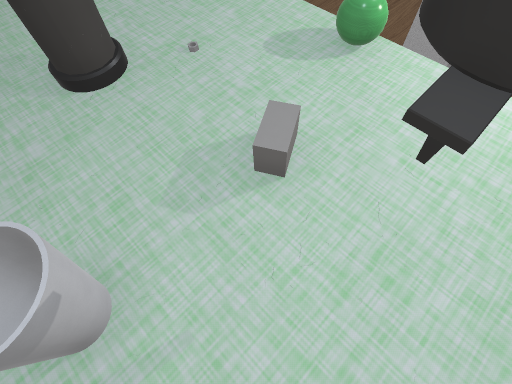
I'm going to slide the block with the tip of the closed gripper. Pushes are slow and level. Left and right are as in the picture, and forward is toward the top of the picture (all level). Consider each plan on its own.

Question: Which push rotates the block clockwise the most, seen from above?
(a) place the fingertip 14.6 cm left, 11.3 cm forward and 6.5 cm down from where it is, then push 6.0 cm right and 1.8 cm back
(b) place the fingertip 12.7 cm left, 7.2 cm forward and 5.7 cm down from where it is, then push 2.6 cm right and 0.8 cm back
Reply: (a)
